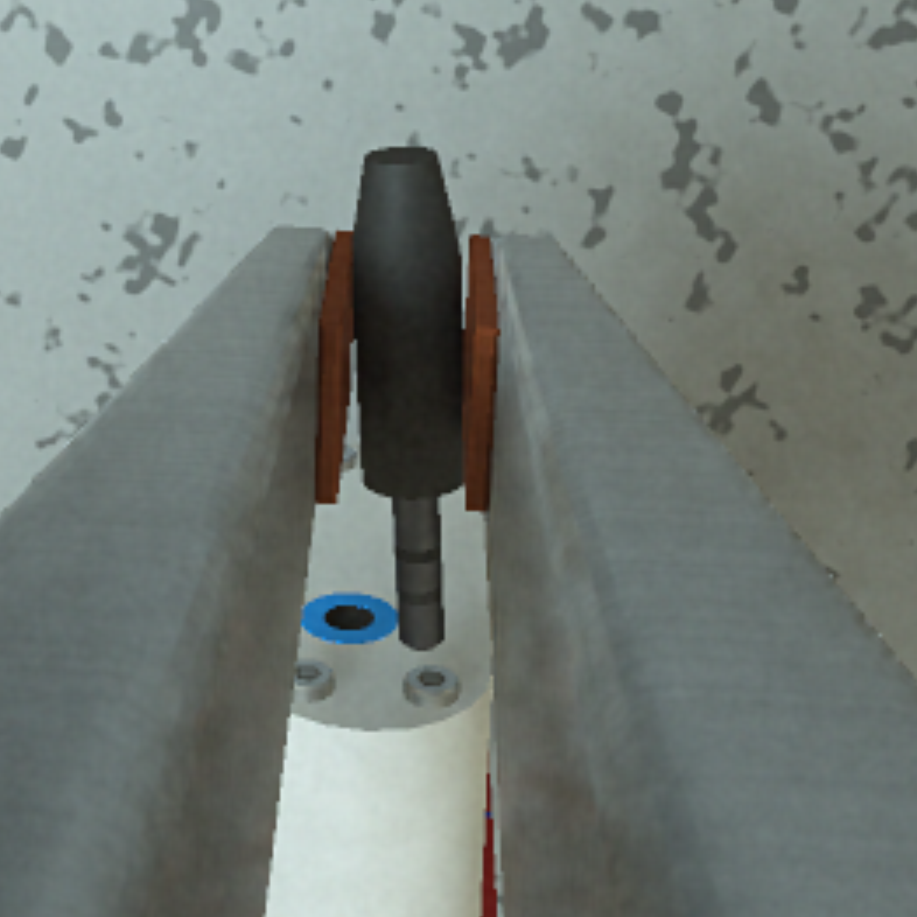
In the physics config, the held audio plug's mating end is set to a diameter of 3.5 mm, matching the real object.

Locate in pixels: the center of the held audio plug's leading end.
[421, 642]

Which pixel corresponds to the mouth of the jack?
[349, 618]

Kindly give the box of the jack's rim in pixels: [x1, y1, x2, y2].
[323, 605, 374, 631]

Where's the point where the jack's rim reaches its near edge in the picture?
[348, 631]

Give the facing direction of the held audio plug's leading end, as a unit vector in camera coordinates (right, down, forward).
[0.07, 0.94, 0.34]

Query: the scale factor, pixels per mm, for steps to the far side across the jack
6.2

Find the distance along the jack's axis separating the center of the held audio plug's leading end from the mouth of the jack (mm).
3.9 mm

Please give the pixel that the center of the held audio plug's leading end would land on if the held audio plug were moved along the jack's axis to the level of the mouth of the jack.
[420, 686]

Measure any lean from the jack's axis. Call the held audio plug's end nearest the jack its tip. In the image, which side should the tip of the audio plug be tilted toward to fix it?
Left

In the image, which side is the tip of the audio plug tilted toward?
Right

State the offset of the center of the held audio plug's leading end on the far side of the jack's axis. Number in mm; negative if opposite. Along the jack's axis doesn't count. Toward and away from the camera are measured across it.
-10.0

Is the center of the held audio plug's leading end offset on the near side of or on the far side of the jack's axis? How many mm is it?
Near side, 10.0 mm

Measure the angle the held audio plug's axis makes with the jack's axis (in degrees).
4°
